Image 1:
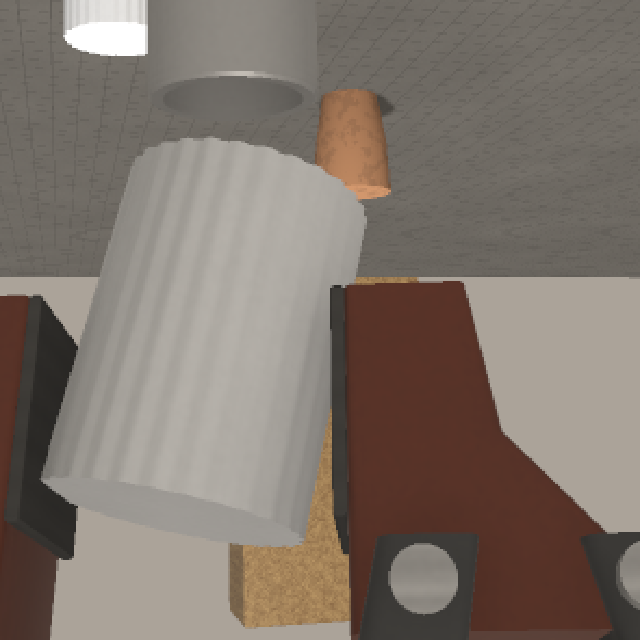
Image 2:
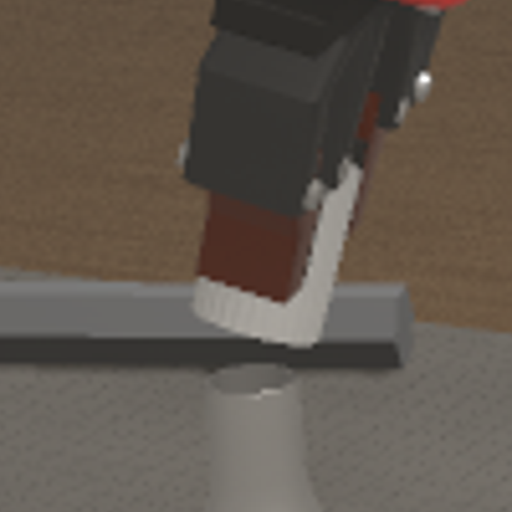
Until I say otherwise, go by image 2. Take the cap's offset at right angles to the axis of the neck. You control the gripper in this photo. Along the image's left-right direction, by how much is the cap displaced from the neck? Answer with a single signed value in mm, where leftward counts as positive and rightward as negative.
-1 mm
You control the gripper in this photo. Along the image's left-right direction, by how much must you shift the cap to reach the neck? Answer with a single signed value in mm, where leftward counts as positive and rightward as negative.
+1 mm
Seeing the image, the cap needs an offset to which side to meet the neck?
The left
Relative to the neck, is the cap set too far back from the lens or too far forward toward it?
Too far forward toward the lens, 2 mm.
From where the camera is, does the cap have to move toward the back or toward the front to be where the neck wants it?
back
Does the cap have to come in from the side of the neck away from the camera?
No
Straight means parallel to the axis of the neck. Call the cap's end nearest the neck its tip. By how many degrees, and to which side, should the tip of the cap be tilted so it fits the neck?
18.8° to the right
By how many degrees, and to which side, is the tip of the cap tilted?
18.8° to the left
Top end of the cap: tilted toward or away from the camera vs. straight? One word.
away
